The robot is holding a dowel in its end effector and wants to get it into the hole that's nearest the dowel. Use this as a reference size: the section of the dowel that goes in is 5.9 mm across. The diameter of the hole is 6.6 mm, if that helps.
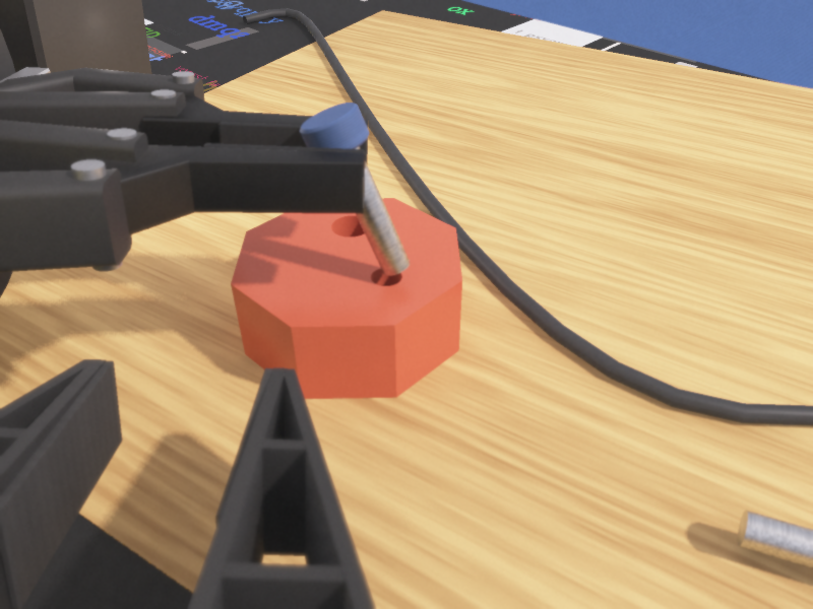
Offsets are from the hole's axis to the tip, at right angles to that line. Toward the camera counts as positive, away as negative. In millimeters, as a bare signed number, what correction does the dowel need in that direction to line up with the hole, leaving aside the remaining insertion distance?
-1.5
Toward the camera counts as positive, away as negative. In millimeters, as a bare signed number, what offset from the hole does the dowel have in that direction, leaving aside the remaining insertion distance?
1.5
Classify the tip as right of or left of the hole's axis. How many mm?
2.1 mm right
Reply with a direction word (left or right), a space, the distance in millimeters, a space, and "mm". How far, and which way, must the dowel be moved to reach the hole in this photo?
left 2.1 mm
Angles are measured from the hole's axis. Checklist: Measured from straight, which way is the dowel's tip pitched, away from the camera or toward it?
The tip is pitched 8° toward the camera.
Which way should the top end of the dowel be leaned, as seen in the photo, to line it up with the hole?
Right
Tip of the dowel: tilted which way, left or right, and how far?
21° to the right
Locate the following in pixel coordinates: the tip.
(396, 267)
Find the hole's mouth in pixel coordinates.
(386, 276)
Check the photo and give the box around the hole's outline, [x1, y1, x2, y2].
[370, 267, 402, 286]
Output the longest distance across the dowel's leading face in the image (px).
29
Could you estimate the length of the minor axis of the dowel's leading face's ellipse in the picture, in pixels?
13
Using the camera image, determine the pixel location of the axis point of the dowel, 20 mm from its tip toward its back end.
(357, 181)
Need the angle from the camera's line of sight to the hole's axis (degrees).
53
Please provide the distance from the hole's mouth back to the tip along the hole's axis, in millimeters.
3.5
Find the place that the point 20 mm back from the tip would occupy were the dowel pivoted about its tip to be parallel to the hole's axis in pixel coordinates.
(394, 180)
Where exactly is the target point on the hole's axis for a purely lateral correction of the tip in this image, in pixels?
(386, 263)
